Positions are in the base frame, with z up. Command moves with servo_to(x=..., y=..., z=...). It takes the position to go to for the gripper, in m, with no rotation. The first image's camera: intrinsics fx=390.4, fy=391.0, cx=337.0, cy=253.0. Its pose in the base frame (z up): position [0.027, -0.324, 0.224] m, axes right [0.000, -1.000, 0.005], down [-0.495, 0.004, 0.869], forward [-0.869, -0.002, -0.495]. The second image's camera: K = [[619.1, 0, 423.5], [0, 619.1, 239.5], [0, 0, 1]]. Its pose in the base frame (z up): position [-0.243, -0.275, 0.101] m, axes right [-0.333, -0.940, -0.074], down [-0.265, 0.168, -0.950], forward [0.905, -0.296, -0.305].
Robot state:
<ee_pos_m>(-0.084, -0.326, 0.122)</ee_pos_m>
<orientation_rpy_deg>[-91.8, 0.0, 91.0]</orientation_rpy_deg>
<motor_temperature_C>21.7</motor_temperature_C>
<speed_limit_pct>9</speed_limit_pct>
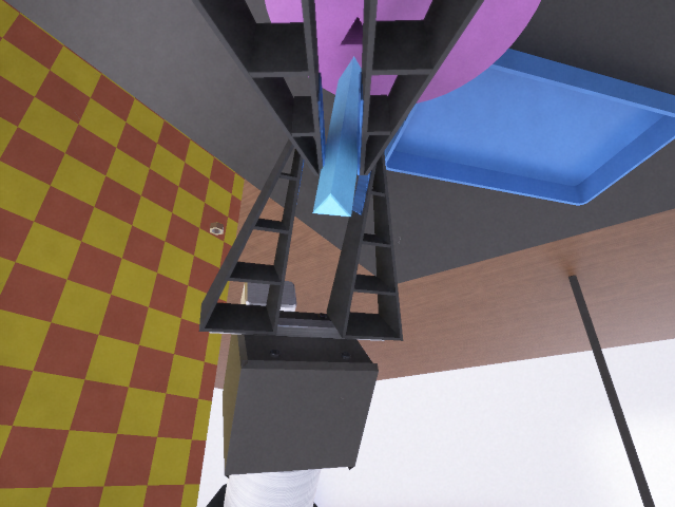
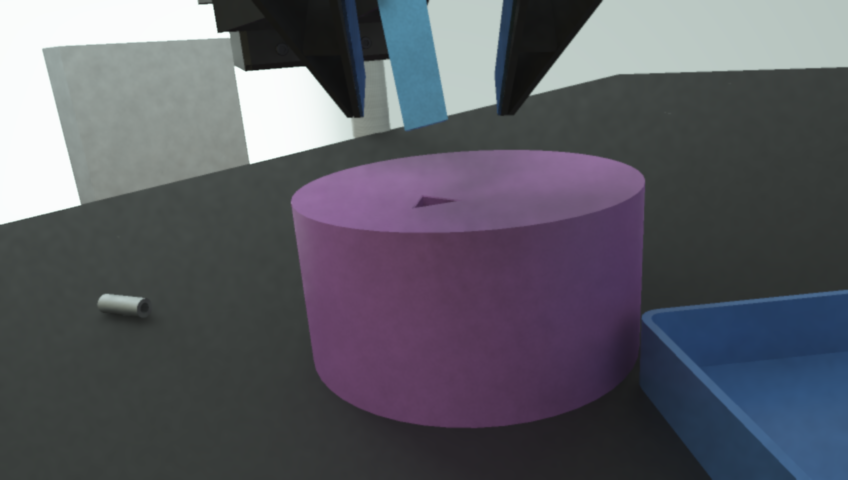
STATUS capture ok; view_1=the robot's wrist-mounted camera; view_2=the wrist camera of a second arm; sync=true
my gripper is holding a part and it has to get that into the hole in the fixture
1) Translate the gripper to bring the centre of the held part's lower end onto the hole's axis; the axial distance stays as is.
servo_to(x=-0.082, y=-0.328, z=0.122)
